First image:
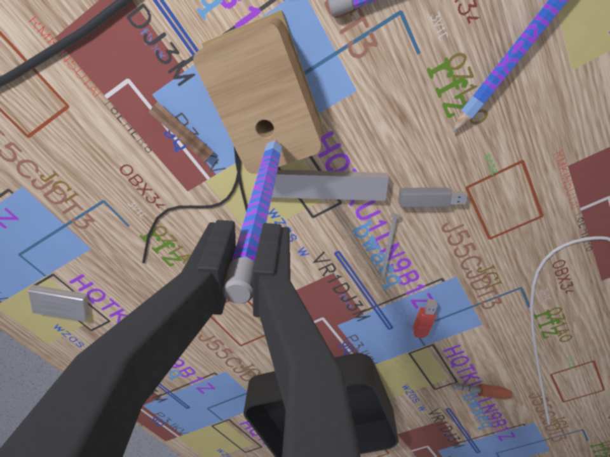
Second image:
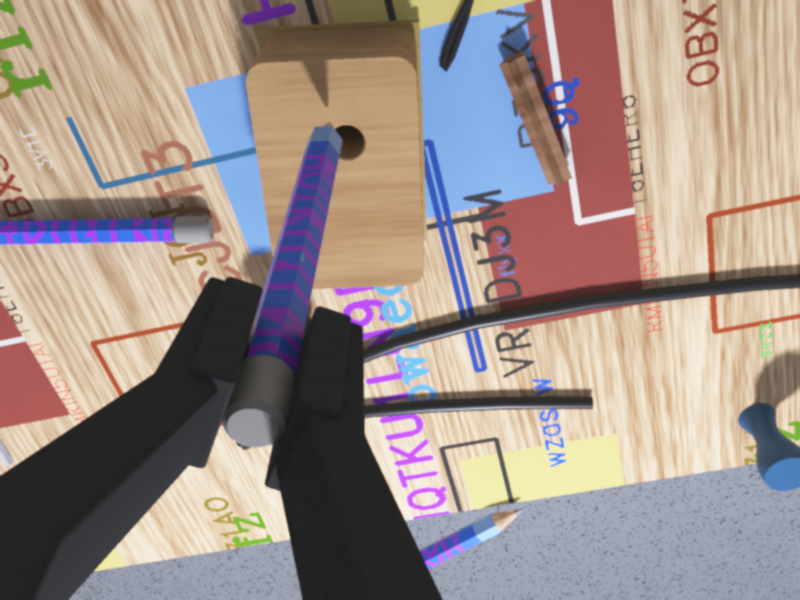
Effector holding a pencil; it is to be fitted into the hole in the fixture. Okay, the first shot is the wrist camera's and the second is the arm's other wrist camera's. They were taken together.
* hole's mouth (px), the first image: [264, 129]
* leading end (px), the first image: [276, 140]
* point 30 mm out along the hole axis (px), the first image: [258, 147]
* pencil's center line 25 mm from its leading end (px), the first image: [271, 156]
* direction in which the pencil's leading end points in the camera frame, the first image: [0.01, -0.54, 0.84]
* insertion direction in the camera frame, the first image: [0.01, -0.54, 0.84]
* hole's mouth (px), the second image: [346, 142]
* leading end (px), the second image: [329, 123]
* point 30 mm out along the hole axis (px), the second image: [339, 183]
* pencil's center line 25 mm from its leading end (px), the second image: [321, 156]
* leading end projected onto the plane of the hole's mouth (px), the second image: [330, 119]
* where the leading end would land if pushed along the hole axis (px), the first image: [276, 138]
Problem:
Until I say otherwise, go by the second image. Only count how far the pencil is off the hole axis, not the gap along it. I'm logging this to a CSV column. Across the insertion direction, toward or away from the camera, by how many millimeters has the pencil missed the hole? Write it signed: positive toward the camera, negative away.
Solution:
5.9
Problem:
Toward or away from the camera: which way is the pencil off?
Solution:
Toward the camera
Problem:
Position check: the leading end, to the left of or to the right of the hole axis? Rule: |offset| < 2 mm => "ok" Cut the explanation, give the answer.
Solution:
left
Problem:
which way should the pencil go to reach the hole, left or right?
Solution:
right
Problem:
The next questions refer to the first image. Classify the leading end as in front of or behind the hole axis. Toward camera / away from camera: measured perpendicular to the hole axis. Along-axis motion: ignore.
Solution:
behind
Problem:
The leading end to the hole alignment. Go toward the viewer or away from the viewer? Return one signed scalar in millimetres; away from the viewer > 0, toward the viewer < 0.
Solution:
-3.1
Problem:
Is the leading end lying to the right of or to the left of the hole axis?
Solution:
right
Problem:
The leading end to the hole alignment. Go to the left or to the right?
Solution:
left
